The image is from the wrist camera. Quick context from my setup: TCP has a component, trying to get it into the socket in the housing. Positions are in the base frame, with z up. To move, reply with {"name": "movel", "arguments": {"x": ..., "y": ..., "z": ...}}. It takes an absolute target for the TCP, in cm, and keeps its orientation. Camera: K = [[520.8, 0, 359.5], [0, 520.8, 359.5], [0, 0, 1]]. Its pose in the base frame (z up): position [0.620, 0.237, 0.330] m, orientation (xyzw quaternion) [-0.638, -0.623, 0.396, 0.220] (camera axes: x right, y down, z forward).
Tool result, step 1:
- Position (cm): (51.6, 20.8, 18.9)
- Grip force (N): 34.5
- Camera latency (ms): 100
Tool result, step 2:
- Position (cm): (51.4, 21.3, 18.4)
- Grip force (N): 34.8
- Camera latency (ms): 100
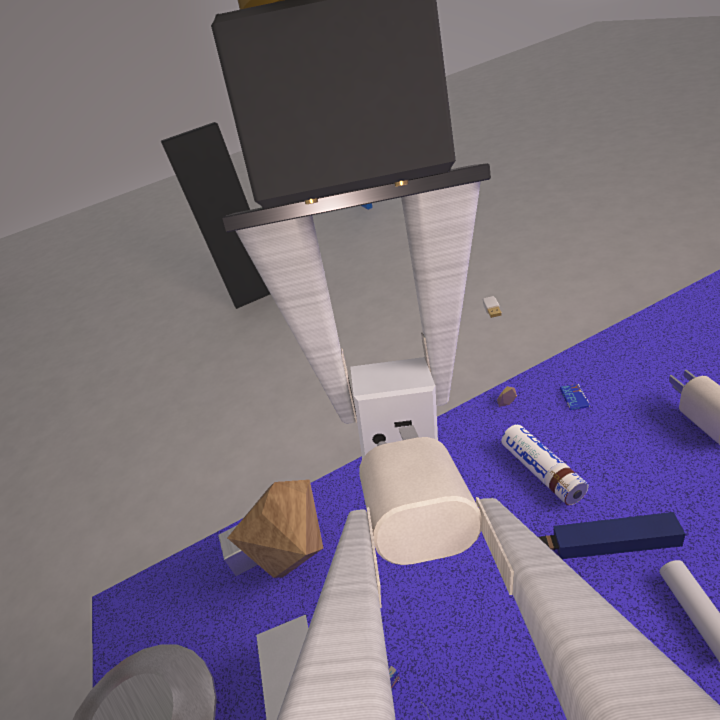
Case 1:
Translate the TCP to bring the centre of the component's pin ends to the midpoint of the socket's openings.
{"name": "movel", "arguments": {"x": 50.7, "y": 21.1, "z": 18.1}}
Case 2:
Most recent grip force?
34.8 N
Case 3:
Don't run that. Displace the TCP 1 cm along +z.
{"name": "movel", "arguments": {"x": 51.4, "y": 21.3, "z": 19.4}}
